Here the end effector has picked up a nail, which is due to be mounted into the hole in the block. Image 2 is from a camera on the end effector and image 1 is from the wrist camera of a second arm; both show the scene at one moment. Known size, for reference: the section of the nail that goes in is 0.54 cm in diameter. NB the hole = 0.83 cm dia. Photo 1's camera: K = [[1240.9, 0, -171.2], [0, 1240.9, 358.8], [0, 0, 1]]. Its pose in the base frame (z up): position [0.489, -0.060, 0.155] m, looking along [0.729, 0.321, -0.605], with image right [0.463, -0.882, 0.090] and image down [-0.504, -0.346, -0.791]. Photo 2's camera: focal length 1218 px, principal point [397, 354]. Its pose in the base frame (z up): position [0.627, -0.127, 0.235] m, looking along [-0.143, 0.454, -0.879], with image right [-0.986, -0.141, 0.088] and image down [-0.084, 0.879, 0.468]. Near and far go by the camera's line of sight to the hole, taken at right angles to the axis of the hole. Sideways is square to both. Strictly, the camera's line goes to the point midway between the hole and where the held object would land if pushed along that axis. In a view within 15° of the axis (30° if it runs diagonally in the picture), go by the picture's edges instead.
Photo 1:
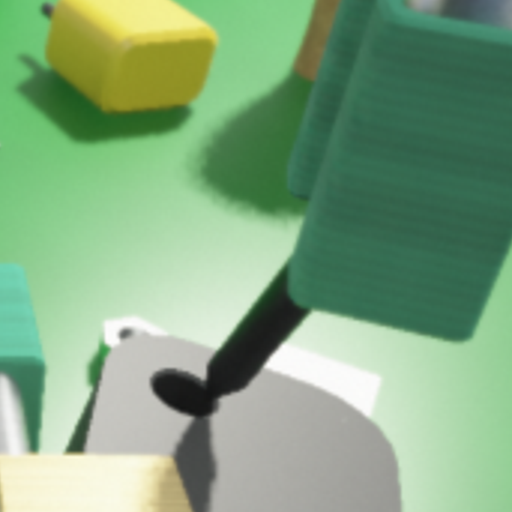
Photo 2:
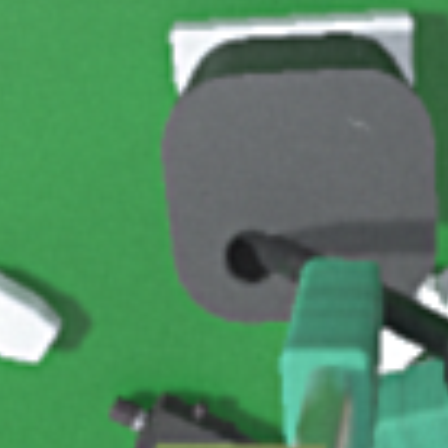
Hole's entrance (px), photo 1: [184, 392]
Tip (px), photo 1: [206, 399]
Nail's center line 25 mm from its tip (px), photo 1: [282, 307]
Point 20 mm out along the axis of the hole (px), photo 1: [249, 267]
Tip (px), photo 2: [253, 241]
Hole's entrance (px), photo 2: [253, 258]
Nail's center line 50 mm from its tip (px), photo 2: [425, 328]
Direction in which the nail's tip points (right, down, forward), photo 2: [-0.51, -0.28, 0.81]
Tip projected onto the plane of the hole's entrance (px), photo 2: [253, 240]
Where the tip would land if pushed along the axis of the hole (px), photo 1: [205, 401]
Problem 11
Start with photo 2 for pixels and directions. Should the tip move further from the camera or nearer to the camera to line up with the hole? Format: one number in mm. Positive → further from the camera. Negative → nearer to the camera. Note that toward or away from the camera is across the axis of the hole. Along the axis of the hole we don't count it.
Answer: 2.8
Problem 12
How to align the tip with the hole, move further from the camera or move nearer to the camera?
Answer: Further
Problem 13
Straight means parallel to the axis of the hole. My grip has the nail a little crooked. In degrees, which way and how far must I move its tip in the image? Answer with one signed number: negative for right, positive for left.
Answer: -25°
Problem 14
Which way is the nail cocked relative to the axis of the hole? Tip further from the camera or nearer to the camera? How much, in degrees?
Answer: Further, 5°
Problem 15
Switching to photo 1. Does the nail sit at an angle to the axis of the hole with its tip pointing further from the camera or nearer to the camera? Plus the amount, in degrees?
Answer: Further, 25°
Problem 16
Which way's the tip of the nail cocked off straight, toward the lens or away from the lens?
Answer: Away
